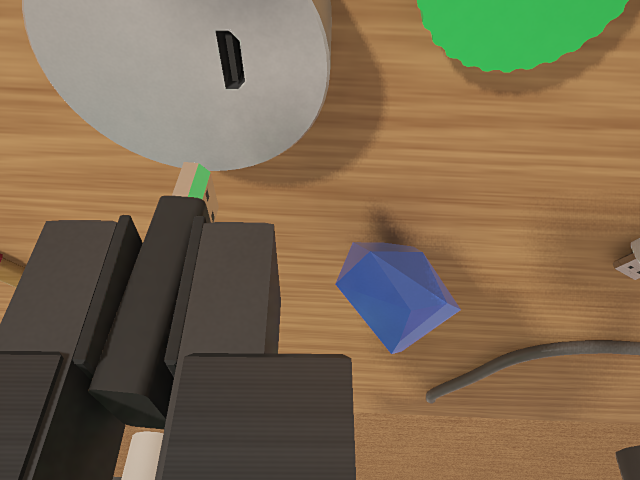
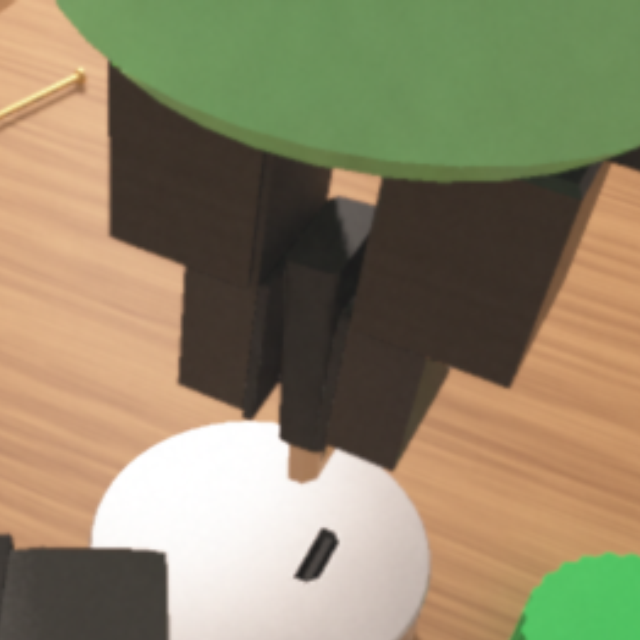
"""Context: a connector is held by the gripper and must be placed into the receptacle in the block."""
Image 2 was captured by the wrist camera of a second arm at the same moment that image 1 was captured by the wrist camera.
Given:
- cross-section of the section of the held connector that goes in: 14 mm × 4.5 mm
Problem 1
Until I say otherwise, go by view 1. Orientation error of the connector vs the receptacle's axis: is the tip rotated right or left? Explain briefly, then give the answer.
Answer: Tip at [203, 188]
30 mm back along its center line: [158, 333]
If it were straight, that would be at [168, 332]
The difference has a component of 9.8 px left
At about 6.76 px/mm, that's 9.8 / 6.76 = 1.4 mm
Its rear end leans asin(1.4 / 30) = 3° that way, so its tip points right
So: right
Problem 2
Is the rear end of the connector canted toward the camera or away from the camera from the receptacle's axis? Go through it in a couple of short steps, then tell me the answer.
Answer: If it were straight, the connector would be seen about 49° from end-on
It's seen about 51° from end-on
Its rear end leans 51 - 49 = 2° away from the camera, so its tip points toward the camera
So: away
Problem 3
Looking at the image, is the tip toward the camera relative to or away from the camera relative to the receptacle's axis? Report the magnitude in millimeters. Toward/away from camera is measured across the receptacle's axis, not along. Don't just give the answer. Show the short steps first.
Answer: View 1: tip at [203, 188], receptacle at [231, 61]
View 2: tip at [316, 456], receptacle at [318, 556]
Let g be the gap along the axis, d the offset away from view 1's camera, and s the offset to the right in view 1
s ≈ 0.5 mm
In view 1 it looks 23.6 mm out along the axis: 0.57 g + 0.82 d = 23.6
In view 2 it looks 15.9 mm out along the axis: 0.64 g - 0.64 d - 0.44 s = 15.9
Solving: g = 31.8 mm, d = 6.6 mm
So: away, 6.6 mm
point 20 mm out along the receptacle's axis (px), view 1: [216, 121]
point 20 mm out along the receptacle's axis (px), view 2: [331, 484]
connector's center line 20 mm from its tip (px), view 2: [324, 361]
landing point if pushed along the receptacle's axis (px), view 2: [297, 576]
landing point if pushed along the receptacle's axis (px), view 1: [228, 85]
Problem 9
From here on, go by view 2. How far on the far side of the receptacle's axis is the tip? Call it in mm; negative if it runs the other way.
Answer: -5.6
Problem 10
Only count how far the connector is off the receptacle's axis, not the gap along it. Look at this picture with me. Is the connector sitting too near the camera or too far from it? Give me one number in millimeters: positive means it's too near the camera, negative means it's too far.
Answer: +5.6 mm
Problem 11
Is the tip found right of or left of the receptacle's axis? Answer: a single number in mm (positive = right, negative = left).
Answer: -3.3
